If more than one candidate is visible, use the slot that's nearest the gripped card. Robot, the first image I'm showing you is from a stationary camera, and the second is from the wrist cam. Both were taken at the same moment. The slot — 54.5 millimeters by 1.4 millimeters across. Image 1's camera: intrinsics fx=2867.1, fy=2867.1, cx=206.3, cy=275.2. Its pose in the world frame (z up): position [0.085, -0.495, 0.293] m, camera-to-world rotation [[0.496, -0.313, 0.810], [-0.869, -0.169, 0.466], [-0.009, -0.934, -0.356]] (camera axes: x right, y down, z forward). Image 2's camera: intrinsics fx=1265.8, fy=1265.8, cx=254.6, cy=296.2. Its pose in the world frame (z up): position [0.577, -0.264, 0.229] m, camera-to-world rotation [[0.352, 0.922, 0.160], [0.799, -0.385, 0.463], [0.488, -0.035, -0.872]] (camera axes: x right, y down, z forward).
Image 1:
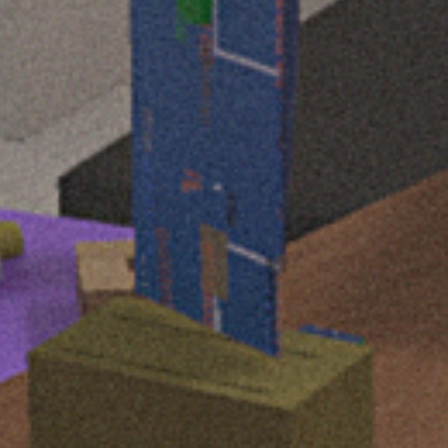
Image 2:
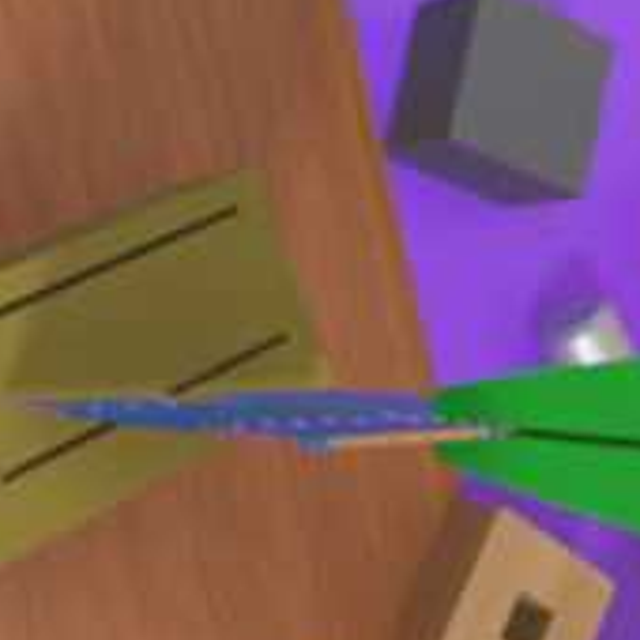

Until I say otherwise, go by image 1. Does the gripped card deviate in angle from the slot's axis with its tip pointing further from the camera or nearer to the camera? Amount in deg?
0°

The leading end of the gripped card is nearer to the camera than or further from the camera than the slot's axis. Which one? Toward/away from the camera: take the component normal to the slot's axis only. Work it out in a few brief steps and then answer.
Image 1: tip at (205, 325), slot at (213, 336)
Image 2: tip at (170, 398), slot at (153, 403)
Let g be the gap along the axis, d the offset away from image 1's camera, and s the offset to the right in image 1
s ≈ -1.9 mm
In image 1 it looks 2.6 mm out along the axis: 0.93 g + 0.38 d = 2.6
In image 2 it looks 2.7 mm out along the axis: 0.42 g + 0.78 d - 0.46 s = 2.7
Solving: g = 2.4 mm, d = 1.1 mm
Answer: further

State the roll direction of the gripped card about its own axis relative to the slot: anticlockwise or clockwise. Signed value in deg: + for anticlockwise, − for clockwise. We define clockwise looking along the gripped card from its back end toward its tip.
-22
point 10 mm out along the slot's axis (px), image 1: (213, 296)
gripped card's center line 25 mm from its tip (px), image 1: (204, 223)
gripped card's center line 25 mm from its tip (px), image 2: (246, 404)
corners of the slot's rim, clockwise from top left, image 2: (5, 473), (281, 333), (284, 341), (8, 481)
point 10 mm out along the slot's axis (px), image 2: (180, 405)
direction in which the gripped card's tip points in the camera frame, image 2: [-0.49, 0.04, 0.87]
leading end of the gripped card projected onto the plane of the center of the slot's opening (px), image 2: (164, 397)
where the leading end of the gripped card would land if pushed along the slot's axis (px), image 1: (205, 334)
